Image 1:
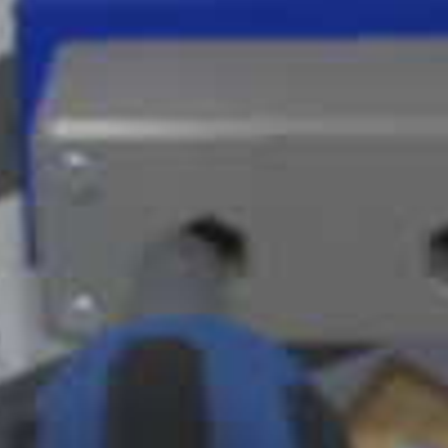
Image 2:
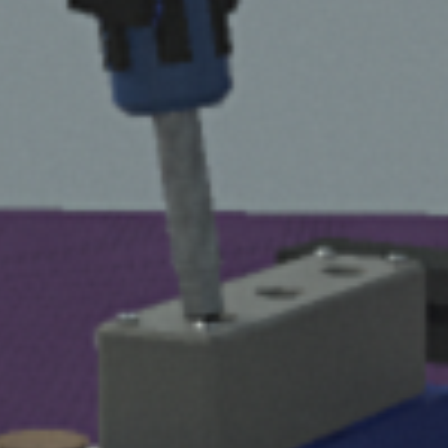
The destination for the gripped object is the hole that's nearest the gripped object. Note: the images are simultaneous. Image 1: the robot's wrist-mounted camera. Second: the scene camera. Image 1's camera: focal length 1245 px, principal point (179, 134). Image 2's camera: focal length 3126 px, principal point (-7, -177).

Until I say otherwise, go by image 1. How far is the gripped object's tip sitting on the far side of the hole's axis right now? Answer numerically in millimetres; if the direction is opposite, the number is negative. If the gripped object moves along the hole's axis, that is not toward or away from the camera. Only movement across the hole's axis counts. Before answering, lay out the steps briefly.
Image 1: tip at (177, 266), hole at (205, 261)
Image 2: tip at (204, 315), hole at (211, 316)
Let g be the gap along the axis, d the offset away from image 1's camera, and s the offset to the right in image 1
s ≈ -3.3 mm
In image 1 it looks 0.4 mm out along the axis: 0.48 g + 0.88 d + 0.02 s = 0.4
In image 2 it looks 0.2 mm out along the axis: 0.98 g - 0.09 d + 0.17 s = 0.2
Solving: g = 0.8 mm, d = 0.1 mm
Final answer: 0.1
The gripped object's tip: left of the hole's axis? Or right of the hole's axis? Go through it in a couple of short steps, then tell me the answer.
Tip at (177, 266), hole at (205, 261)
Gap along the axis ≈ 0.8 mm
Pushed straight in, it lands at (177, 263)
Its miss has a component of 27.9 px left
Scale that way ≈ 8.52 px/mm
Offset = 27.9 / 8.52 = 3.3 mm
Final answer: Left
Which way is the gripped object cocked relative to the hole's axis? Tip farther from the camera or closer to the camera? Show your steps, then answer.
Tip at (177, 266)
30 mm back along its center line: (179, 376)
If it were straight, that would be at (178, 420)
The difference has a component of 41.9 px closer to the camera
At about 8.92 px/mm, that's 41.9 / 8.92 = 4.7 mm
Its tail end leans asin(4.7 / 30) = 9° that way, so its tip points farther from the camera
Final answer: Farther
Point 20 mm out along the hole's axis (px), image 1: (209, 355)
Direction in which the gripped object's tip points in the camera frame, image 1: [0.00, -0.24, 0.97]
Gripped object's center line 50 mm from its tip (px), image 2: (170, 78)
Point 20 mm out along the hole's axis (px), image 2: (210, 222)
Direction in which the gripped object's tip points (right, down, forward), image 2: [0.14, 0.99, -0.05]
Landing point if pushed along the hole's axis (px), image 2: (204, 319)
